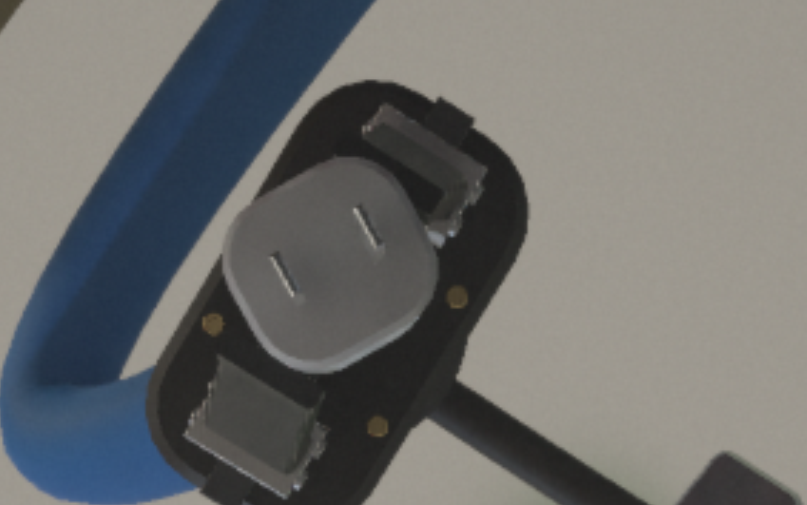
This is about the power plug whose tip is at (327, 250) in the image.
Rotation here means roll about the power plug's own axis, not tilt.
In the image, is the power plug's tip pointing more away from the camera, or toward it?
Toward
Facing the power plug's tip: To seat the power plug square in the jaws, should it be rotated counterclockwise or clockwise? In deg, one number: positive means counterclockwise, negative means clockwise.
29
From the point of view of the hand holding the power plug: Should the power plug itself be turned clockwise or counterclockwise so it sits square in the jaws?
Clockwise
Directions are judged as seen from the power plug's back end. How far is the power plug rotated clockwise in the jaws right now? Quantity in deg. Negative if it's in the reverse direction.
-29
